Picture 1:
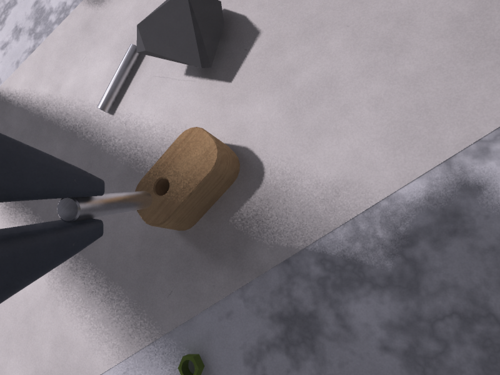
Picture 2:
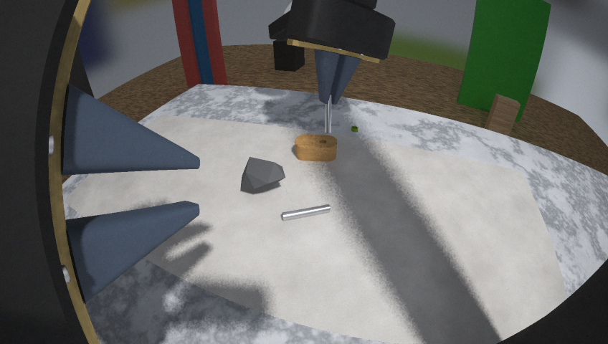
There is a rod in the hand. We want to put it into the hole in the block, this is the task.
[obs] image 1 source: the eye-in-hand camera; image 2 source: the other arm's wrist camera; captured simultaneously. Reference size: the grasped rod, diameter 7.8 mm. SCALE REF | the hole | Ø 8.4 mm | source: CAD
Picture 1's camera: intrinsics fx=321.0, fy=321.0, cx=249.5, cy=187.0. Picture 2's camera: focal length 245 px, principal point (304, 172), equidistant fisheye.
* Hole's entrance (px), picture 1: (161, 186)
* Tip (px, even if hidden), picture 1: (144, 199)
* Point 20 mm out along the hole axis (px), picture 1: (129, 175)
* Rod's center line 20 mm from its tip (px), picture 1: (118, 203)
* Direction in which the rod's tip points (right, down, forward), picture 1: [0.16, -0.02, 0.99]
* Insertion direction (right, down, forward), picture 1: [0.42, 0.22, 0.88]
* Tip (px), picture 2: (327, 132)
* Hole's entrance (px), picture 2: (322, 141)
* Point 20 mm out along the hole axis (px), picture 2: (323, 127)
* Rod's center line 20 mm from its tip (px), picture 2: (328, 116)
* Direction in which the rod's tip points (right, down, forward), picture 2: [0.00, 0.95, 0.32]
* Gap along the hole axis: 9.2 mm
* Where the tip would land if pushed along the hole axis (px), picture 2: (327, 139)
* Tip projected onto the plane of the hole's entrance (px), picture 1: (158, 203)
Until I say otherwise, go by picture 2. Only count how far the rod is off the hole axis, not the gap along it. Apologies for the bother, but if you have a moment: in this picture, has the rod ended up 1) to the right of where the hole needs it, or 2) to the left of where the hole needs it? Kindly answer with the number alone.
1
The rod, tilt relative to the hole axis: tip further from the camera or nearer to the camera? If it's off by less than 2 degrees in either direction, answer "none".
Nearer
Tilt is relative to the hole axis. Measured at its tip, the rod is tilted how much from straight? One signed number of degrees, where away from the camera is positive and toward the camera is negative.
-21°
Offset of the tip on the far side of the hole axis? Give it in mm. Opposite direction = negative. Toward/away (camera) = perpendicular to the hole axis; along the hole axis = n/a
5.3
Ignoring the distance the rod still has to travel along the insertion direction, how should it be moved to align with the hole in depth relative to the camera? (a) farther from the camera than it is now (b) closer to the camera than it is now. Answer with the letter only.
b
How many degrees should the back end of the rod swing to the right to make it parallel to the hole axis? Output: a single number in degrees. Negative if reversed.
1
